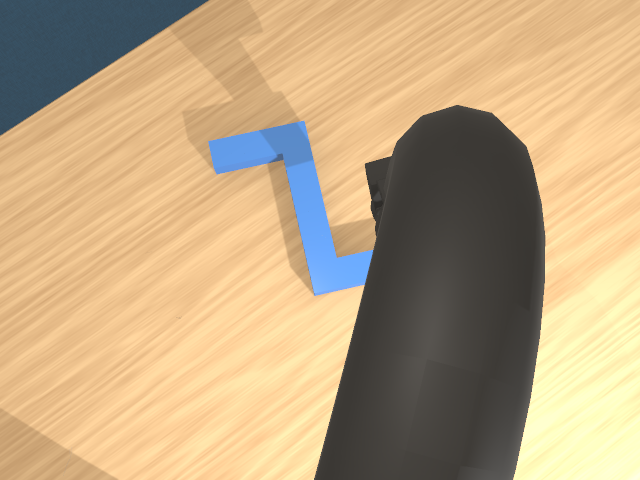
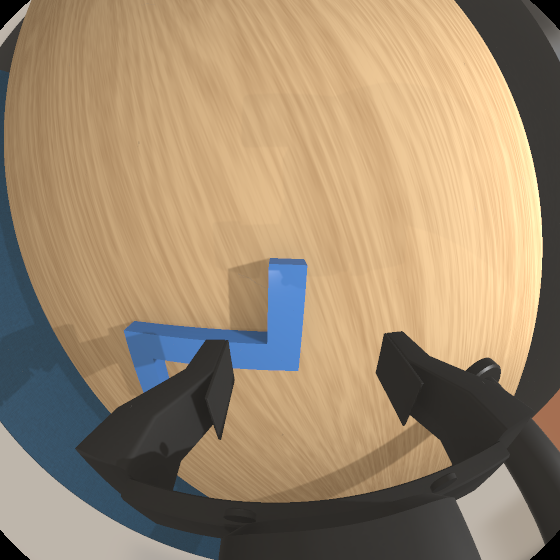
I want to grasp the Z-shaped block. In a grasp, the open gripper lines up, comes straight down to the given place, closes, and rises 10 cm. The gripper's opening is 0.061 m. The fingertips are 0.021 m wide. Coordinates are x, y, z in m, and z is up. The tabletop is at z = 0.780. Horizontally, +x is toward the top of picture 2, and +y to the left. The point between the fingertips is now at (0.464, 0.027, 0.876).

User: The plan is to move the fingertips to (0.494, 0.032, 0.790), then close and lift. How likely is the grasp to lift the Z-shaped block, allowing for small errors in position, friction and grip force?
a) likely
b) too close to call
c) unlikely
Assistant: b

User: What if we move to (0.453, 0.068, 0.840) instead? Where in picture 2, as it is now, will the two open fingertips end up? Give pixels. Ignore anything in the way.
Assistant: (176, 335) and (279, 337)

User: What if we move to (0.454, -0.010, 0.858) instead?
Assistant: (316, 356) and (423, 345)
